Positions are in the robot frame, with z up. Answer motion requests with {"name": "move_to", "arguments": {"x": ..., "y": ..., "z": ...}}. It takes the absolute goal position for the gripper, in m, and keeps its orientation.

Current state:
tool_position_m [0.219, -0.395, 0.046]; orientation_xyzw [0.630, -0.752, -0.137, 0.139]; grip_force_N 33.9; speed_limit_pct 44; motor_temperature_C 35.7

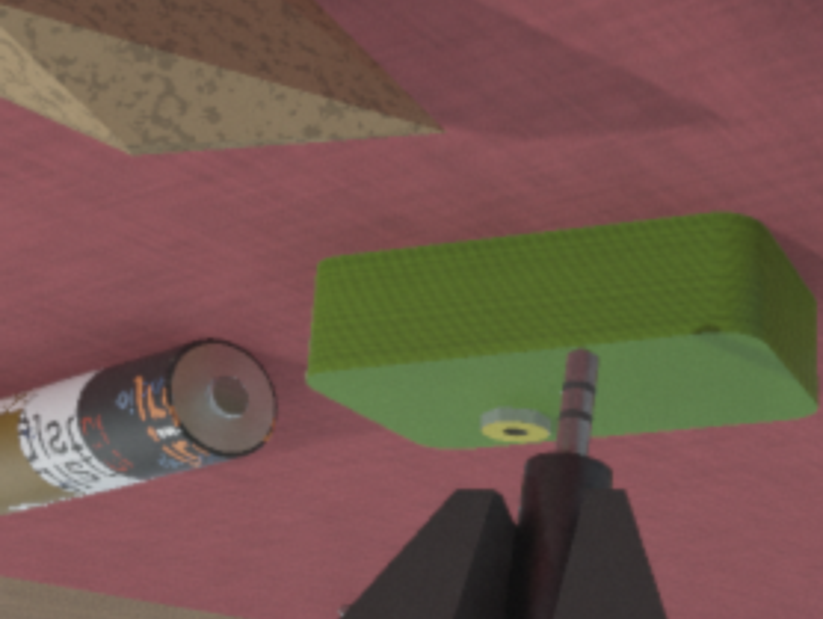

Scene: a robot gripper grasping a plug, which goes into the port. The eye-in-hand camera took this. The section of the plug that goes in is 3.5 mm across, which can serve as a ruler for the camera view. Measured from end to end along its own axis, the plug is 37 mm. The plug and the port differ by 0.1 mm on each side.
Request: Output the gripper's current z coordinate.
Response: 0.046 m
